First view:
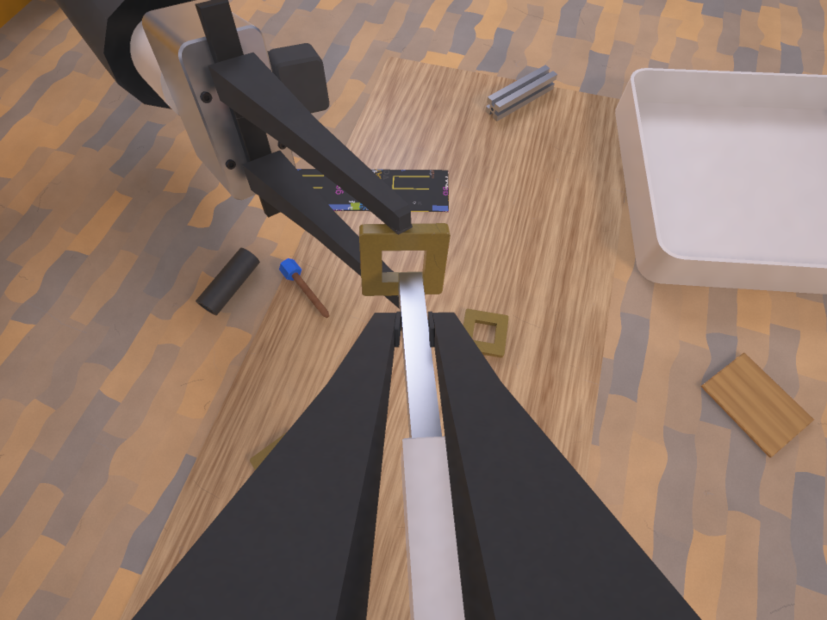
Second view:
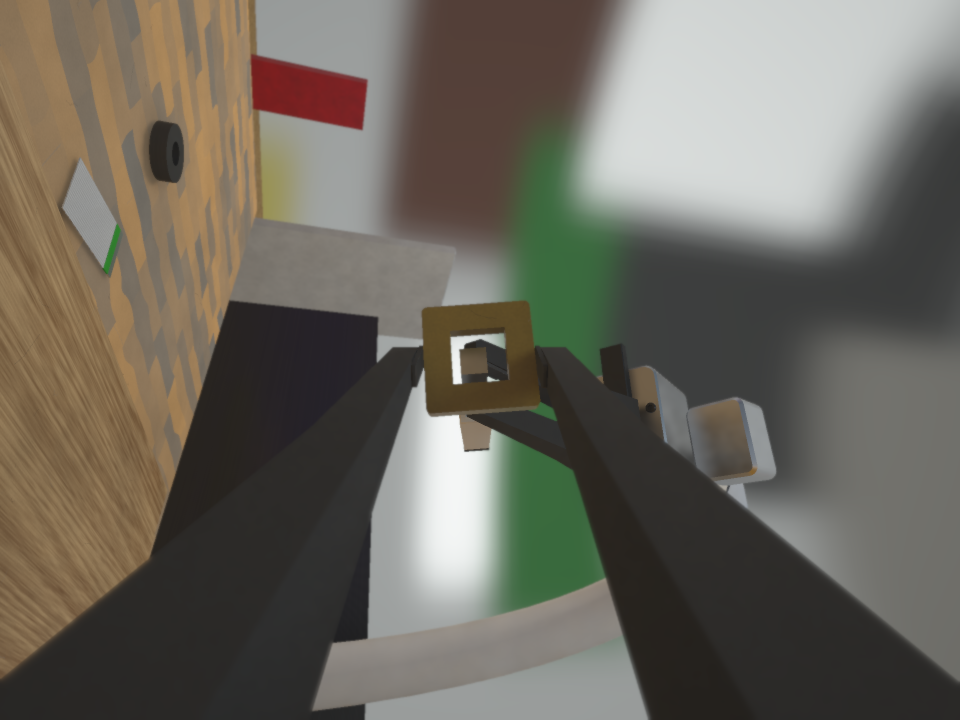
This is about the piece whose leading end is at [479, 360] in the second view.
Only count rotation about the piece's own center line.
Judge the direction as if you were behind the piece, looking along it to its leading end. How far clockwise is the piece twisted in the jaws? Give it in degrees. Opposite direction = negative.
-4
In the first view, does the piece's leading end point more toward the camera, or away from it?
toward
